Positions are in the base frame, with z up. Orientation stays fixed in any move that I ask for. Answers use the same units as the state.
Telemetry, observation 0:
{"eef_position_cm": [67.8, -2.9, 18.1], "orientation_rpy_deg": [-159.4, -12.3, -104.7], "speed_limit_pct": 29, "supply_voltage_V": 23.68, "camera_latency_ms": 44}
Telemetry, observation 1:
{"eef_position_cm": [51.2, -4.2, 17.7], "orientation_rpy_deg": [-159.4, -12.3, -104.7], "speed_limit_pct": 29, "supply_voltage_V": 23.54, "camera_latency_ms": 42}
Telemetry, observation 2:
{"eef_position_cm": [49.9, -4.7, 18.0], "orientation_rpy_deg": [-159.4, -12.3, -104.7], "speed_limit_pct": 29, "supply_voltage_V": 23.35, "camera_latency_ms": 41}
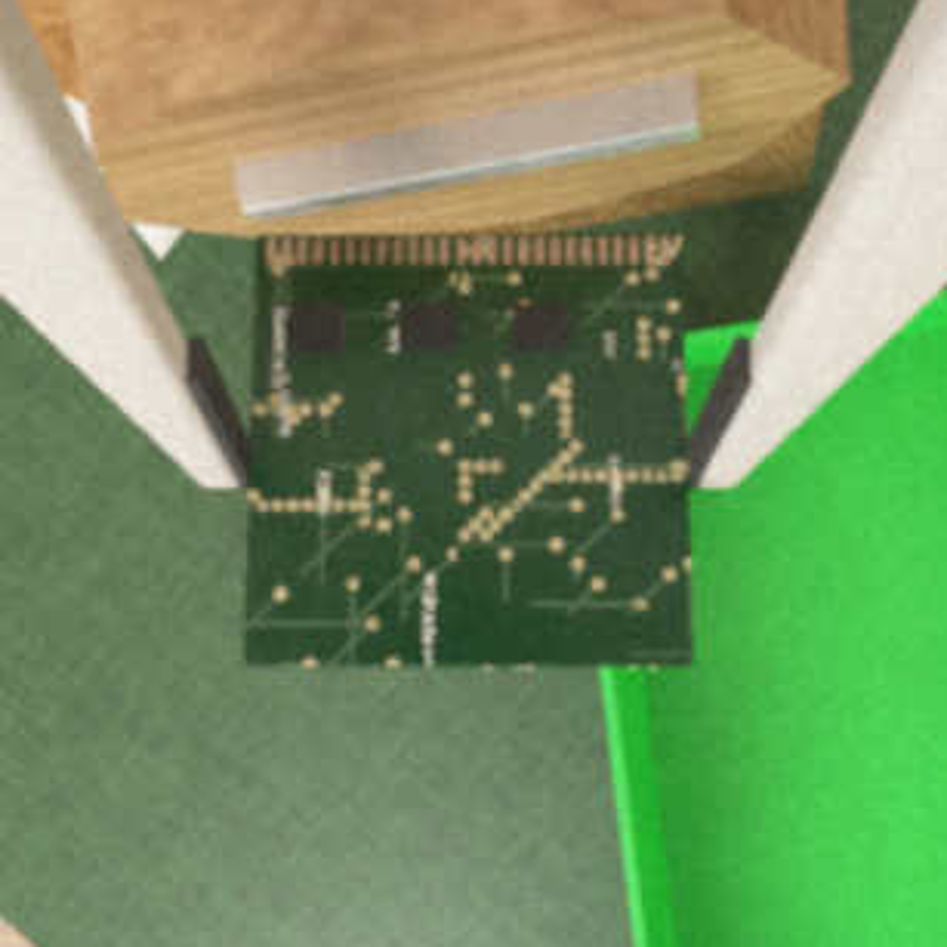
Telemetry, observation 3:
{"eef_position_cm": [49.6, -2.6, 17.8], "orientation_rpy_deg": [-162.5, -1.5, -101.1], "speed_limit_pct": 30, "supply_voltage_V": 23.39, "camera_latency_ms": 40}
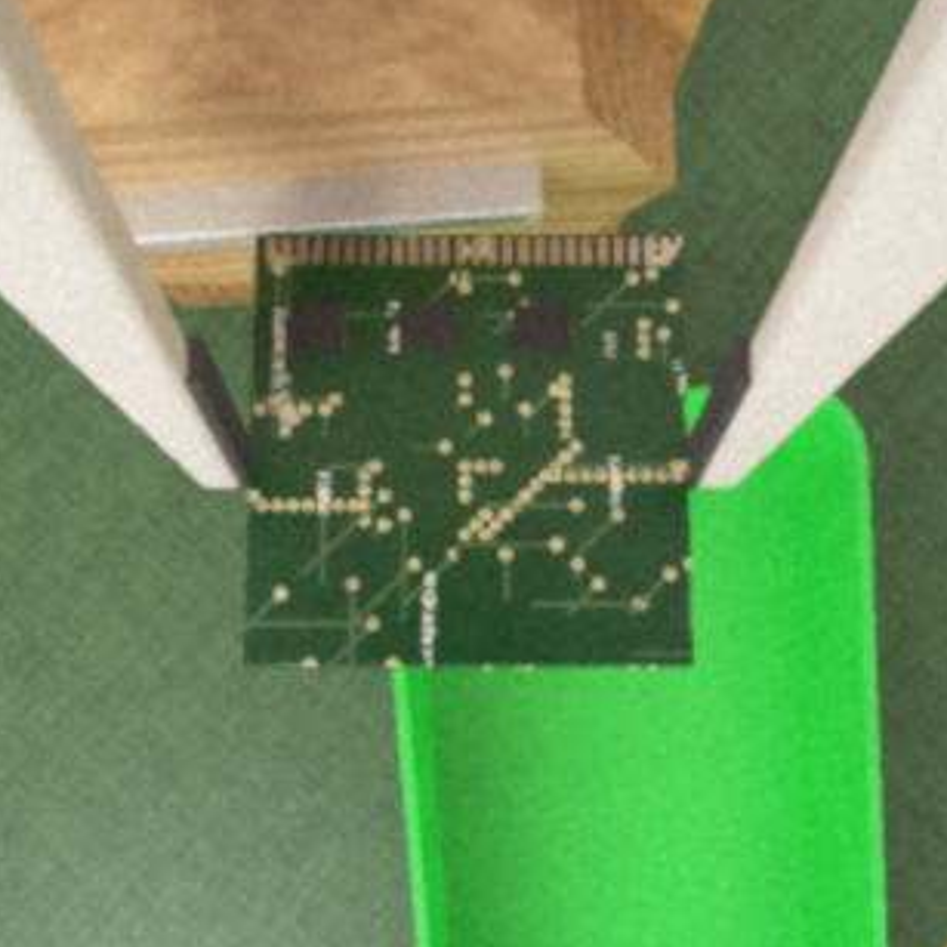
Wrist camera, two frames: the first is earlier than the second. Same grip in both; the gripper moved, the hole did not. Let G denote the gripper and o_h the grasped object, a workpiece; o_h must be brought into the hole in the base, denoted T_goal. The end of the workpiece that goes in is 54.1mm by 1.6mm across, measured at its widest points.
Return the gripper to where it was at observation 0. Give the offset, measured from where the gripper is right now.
[18.2, -0.3, 0.3]
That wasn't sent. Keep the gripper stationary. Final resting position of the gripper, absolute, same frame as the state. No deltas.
[49.6, -2.6, 17.8]
